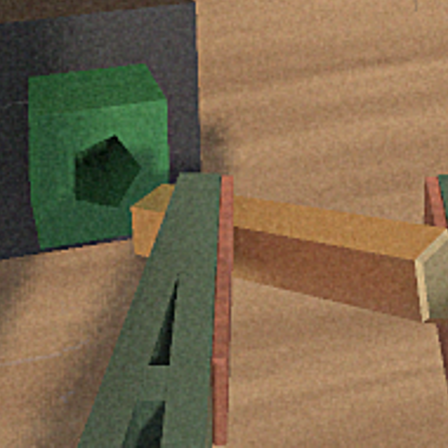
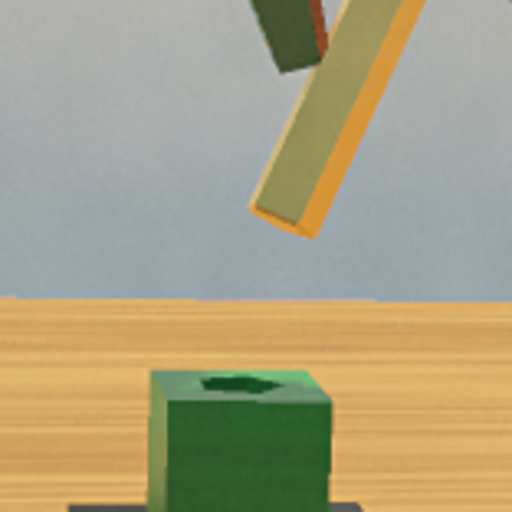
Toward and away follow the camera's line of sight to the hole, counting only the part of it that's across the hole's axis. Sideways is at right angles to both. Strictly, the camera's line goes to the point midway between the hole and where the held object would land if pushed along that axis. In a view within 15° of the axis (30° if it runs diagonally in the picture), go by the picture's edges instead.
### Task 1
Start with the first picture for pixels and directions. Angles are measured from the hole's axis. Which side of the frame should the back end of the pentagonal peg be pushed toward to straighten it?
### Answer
Left
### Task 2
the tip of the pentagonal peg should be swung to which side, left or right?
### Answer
right
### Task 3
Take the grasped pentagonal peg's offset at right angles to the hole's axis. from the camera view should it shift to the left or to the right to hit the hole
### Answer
to the left
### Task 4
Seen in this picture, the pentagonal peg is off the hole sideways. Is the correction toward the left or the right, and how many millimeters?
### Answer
Toward the left, 3.1 mm
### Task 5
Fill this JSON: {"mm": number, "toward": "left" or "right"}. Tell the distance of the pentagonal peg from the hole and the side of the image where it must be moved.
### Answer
{"mm": 3.1, "toward": "left"}
